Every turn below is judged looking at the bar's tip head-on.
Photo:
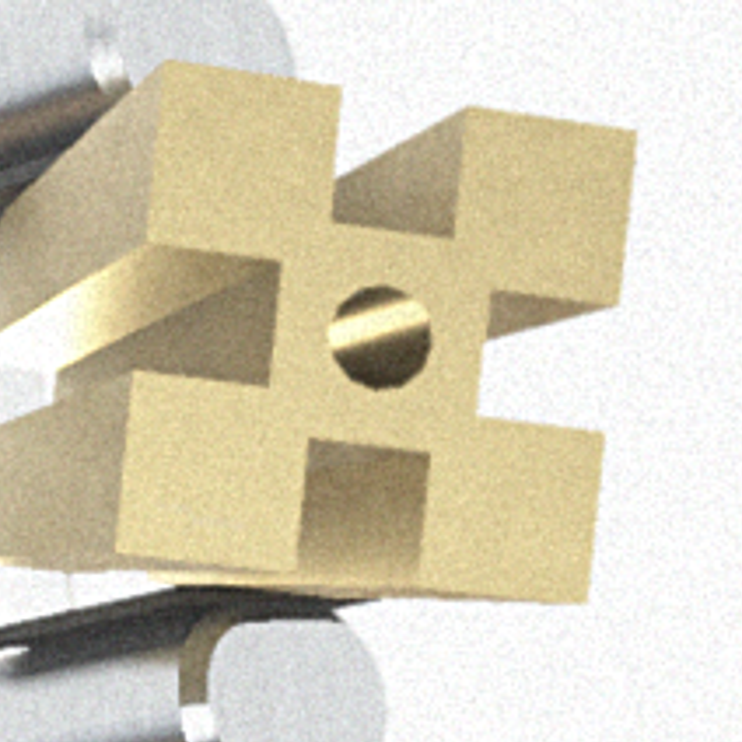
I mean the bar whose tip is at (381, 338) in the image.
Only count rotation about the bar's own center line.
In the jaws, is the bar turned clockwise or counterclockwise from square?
Clockwise
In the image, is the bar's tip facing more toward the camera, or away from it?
Toward
